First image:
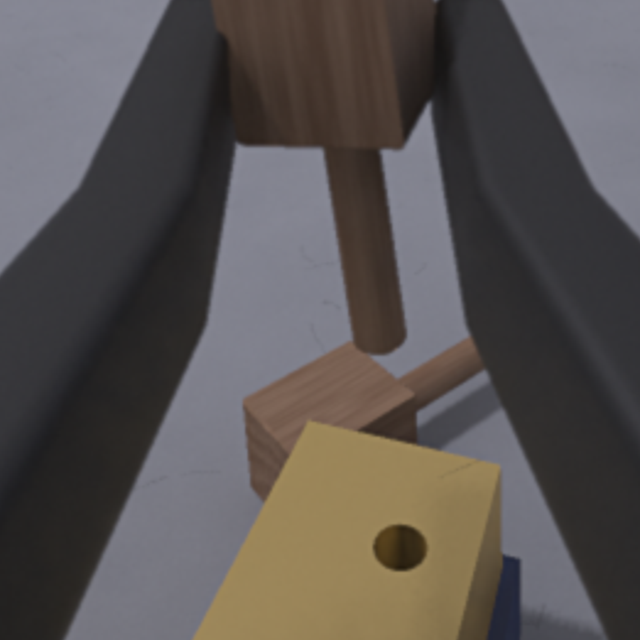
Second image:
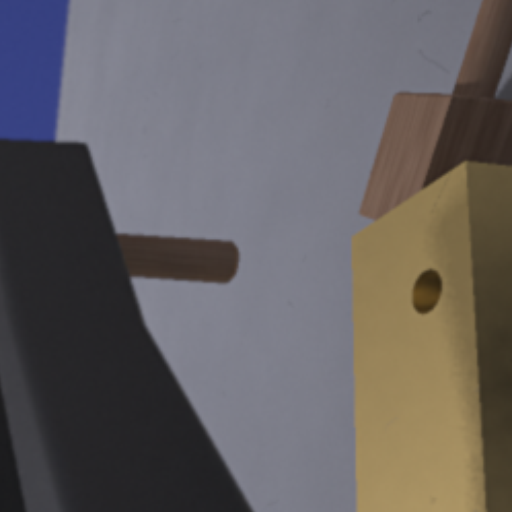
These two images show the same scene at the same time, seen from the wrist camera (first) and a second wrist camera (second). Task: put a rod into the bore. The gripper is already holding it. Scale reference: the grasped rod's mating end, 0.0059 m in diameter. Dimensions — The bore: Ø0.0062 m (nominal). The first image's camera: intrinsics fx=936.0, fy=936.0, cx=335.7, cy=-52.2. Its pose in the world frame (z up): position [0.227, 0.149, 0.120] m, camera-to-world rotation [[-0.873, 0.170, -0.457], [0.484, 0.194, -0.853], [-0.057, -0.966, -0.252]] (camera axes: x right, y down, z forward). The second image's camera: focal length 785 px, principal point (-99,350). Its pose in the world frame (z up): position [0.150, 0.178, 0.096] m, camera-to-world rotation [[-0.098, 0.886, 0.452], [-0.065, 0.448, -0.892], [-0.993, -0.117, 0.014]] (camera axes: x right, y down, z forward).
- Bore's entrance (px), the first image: (400,547)
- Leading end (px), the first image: (380,341)
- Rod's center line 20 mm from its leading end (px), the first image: (355,174)
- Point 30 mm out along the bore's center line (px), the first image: (389,316)
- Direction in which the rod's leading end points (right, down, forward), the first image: [0.14, 0.96, 0.24]
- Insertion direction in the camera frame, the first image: [0.06, 0.97, 0.25]
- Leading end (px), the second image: (233,262)
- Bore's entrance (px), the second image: (426,291)
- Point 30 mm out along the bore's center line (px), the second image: (204,265)
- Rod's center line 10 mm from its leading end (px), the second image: (159,257)
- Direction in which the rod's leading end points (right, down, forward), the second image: [0.99, 0.08, -0.09]
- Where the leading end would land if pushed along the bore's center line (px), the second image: (418,284)
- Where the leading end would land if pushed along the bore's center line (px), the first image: (390,531)
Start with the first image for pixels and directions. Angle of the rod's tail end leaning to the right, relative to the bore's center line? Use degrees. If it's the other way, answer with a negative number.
-4.8
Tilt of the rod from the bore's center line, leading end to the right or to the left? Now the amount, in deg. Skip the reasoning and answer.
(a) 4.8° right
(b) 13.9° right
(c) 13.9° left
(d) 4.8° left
a
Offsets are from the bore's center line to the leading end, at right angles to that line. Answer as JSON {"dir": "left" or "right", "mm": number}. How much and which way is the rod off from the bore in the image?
{"dir": "left", "mm": 1}
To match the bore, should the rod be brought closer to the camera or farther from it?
Closer
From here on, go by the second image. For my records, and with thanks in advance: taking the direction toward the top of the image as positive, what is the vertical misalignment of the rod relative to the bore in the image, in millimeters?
+1 mm
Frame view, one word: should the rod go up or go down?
down
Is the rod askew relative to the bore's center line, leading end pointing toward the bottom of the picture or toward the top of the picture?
Up
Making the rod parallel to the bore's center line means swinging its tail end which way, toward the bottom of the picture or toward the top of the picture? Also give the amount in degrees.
Up, 2.7°
